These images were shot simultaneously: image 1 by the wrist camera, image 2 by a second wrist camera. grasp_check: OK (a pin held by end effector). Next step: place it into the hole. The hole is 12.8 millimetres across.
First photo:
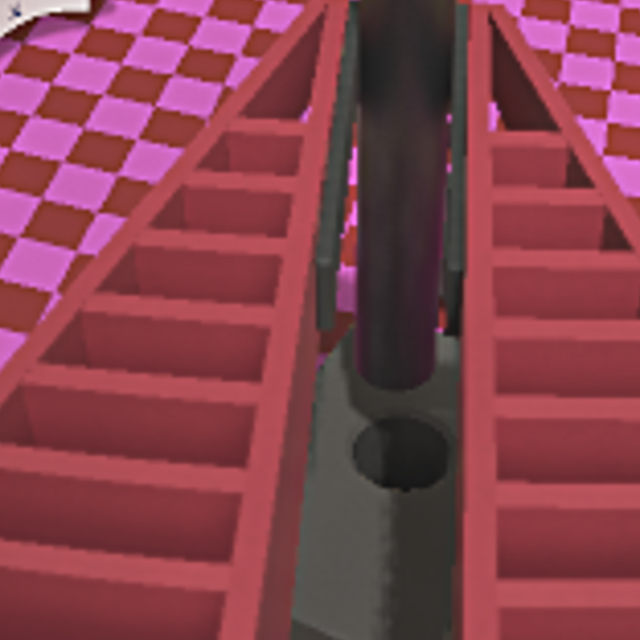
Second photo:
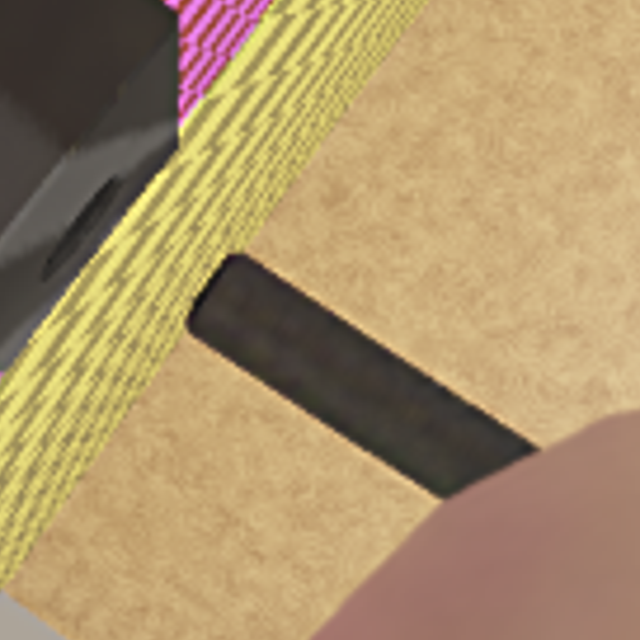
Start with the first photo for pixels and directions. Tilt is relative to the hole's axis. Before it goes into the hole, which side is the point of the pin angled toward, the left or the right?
It's angled toward the right.

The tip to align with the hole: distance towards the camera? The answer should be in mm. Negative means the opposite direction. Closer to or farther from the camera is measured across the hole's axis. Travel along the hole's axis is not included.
2.2

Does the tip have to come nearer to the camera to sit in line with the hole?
yes

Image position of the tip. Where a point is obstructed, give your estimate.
x=395, y=367

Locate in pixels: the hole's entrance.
x=402, y=449

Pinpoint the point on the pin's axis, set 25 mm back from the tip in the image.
x=400, y=220

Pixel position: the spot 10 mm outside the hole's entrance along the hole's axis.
x=409, y=399

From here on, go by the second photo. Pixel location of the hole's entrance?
x=84, y=225

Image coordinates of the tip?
x=206, y=286

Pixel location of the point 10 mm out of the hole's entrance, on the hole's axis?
x=162, y=286

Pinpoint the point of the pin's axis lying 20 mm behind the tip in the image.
x=372, y=397

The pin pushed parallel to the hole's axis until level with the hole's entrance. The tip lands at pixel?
x=101, y=205

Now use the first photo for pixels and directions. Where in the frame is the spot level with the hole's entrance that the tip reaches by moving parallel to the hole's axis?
x=387, y=434
